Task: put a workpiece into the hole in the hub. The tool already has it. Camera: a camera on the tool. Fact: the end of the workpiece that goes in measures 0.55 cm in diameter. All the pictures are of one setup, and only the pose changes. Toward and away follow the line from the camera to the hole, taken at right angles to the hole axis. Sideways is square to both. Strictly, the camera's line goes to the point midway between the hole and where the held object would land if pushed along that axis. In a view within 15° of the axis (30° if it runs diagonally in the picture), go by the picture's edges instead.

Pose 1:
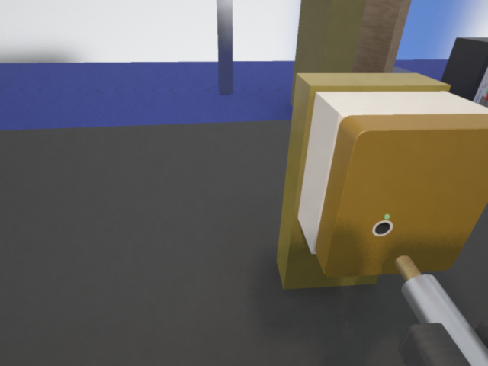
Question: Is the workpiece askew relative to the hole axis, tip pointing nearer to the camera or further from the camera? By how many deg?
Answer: Nearer, 2 degrees

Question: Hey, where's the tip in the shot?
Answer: (401, 259)

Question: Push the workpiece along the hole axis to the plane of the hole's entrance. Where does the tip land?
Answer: (384, 236)

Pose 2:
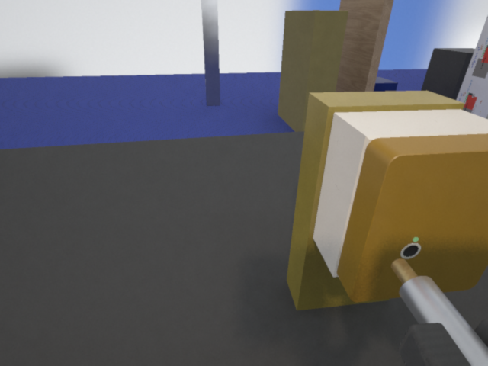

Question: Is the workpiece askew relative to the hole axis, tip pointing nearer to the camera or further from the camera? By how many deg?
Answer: Nearer, 1 degree

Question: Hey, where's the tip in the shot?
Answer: (397, 262)

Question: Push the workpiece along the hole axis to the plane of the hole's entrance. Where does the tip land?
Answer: (390, 253)

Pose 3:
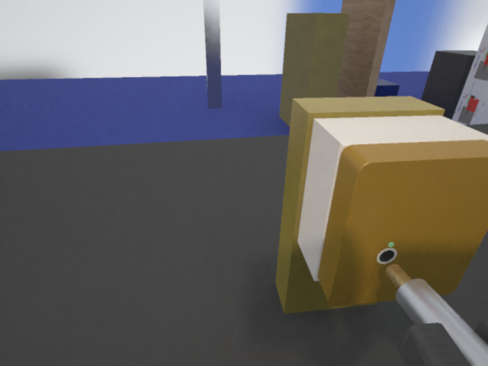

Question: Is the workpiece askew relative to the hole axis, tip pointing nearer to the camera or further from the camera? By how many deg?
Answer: Further, 1 degree

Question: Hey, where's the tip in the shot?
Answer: (390, 268)

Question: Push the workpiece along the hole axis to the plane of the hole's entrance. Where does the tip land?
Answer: (382, 257)

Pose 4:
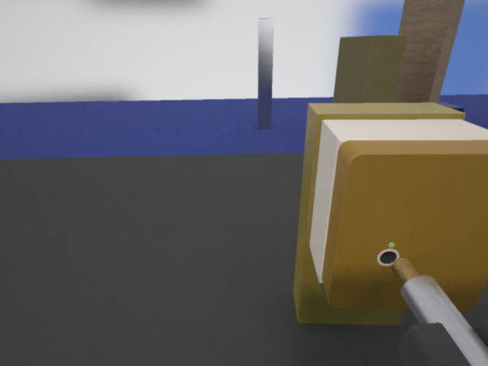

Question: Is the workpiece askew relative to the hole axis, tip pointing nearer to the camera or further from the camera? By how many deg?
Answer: Nearer, 10 degrees

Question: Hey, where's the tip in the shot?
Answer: (399, 261)

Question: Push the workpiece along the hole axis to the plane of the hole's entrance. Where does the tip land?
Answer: (397, 257)

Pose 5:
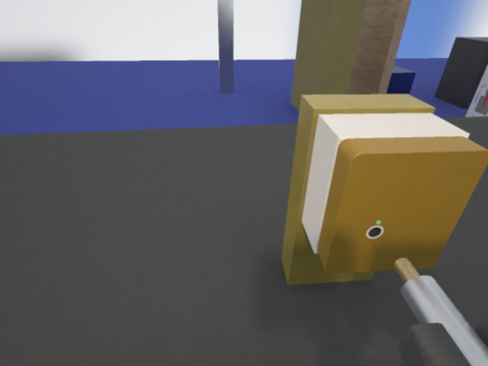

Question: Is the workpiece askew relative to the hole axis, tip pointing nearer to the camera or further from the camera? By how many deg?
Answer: 0 degrees

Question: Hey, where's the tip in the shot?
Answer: (400, 261)

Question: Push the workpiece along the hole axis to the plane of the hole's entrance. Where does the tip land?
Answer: (367, 215)

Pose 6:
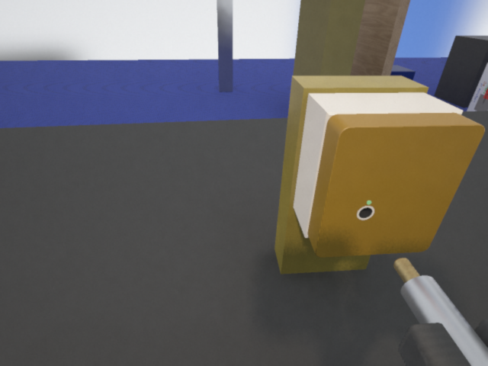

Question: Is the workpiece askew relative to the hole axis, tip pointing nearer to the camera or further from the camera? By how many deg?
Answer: 0 degrees

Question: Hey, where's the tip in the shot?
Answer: (399, 261)

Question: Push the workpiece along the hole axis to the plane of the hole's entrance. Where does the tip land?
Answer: (365, 212)

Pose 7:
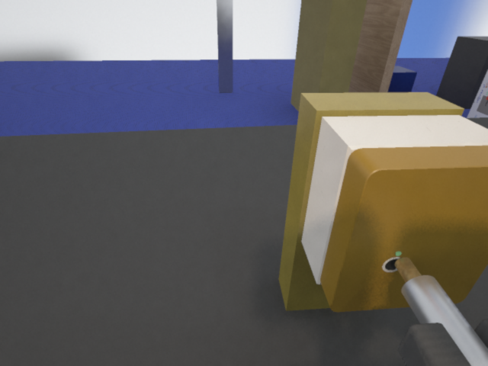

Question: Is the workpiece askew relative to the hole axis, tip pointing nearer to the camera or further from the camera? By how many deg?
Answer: 0 degrees

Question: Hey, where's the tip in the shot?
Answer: (401, 260)

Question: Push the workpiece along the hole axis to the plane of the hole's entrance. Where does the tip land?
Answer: (400, 260)

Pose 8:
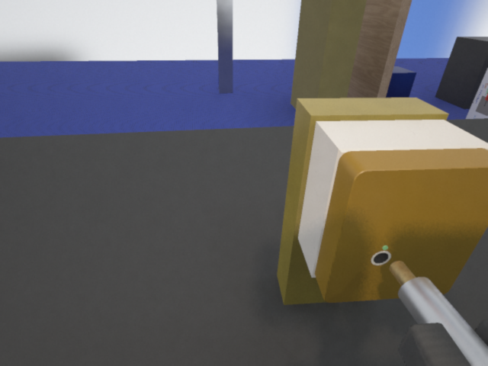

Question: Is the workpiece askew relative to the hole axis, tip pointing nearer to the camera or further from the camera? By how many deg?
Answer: Further, 1 degree

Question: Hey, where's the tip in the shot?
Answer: (395, 264)

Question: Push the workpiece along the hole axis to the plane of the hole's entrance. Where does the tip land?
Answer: (384, 248)
